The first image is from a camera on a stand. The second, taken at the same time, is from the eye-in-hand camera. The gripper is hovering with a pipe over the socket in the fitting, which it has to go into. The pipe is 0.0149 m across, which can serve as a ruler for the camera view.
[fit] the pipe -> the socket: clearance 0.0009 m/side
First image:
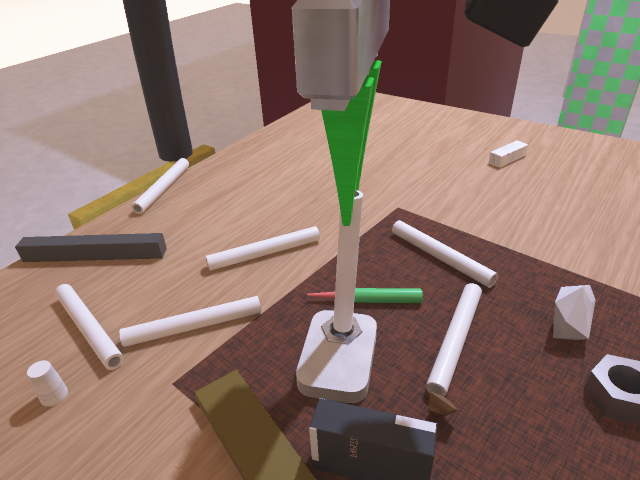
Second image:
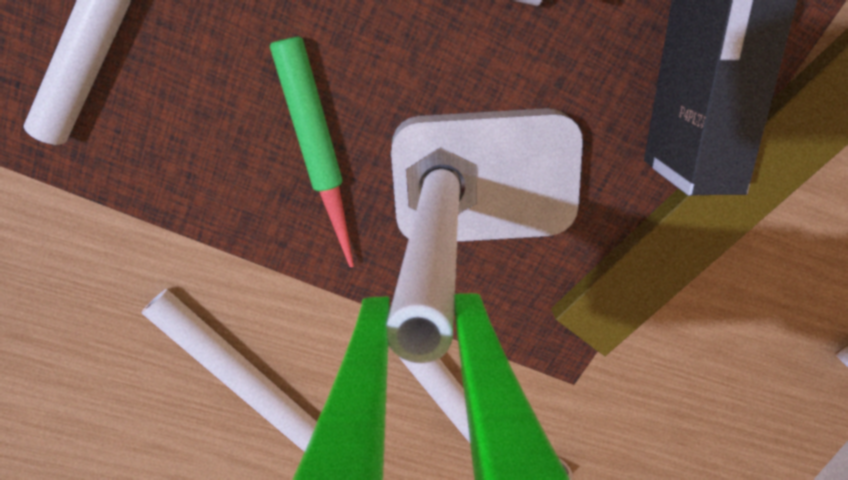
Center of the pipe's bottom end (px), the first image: (342, 326)
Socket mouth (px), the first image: (341, 328)
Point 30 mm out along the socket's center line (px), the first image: (341, 300)
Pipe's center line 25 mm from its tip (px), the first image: (344, 301)
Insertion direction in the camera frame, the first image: [0.05, 0.80, 0.60]
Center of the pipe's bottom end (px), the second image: (441, 187)
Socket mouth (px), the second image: (441, 187)
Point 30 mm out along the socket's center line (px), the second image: (446, 214)
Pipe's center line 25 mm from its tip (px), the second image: (438, 206)
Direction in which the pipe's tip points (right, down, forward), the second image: [0.07, -0.37, 0.93]
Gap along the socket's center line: 2.4 mm
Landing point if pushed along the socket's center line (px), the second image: (441, 185)
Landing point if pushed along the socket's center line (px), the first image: (342, 328)
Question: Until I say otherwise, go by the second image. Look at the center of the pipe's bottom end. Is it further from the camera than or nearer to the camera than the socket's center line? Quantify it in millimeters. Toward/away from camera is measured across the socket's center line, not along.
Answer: 0.9 mm nearer
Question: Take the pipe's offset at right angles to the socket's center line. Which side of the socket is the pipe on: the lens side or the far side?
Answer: the lens side
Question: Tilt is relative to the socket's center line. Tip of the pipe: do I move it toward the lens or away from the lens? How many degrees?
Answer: Toward the lens, 3°
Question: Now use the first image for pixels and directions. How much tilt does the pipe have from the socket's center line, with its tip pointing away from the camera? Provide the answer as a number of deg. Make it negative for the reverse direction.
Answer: -5
